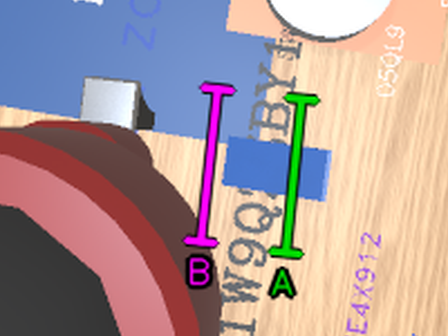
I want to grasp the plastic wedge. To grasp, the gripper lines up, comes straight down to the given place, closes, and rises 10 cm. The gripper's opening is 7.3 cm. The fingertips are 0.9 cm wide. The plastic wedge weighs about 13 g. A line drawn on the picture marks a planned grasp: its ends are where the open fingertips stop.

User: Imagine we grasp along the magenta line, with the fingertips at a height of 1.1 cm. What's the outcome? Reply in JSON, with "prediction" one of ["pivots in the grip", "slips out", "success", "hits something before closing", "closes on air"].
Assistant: {"prediction": "closes on air"}
